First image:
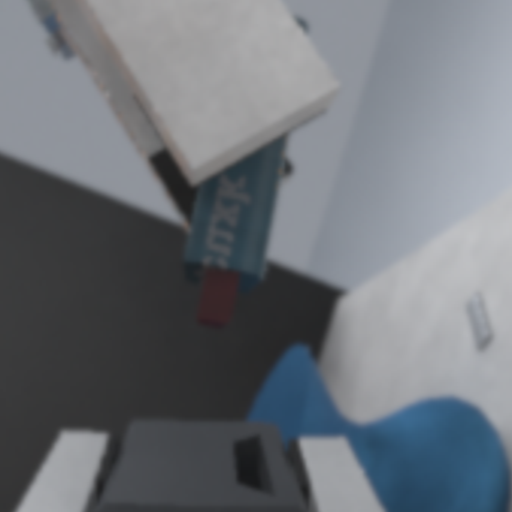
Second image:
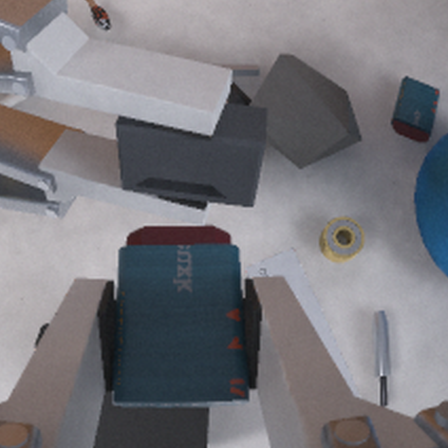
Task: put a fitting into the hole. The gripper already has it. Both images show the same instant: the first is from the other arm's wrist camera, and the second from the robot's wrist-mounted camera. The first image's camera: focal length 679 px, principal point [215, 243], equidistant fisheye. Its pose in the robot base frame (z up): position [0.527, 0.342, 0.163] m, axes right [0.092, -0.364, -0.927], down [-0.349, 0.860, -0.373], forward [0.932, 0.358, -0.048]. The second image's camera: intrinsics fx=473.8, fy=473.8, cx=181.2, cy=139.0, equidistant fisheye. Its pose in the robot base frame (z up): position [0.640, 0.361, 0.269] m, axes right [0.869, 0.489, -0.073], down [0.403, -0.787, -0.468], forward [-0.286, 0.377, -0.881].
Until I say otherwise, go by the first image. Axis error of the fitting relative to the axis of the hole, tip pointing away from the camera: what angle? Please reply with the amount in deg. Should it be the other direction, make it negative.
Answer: -11
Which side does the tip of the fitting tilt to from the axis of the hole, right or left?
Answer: left
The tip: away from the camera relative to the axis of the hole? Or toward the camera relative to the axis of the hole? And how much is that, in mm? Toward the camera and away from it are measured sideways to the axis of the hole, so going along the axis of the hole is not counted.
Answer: 2.6 mm away
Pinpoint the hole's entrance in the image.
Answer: [250, 461]
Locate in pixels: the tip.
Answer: [210, 323]
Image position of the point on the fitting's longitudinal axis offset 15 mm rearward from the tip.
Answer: [230, 225]
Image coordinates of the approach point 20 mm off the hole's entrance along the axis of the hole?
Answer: [255, 328]
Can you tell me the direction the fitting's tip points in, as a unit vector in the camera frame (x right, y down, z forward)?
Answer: [-0.20, 0.97, -0.16]
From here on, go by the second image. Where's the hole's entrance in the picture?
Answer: [180, 186]
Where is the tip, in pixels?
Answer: [178, 229]
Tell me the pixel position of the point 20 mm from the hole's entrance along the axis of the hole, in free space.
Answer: [167, 241]
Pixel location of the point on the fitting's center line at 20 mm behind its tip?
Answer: [179, 304]
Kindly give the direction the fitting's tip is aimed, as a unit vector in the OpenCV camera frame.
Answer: [-0.01, -0.79, 0.61]
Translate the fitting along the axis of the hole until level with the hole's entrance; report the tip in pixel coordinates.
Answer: [190, 173]
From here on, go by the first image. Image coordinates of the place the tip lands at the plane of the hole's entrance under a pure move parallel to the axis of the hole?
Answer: [207, 454]
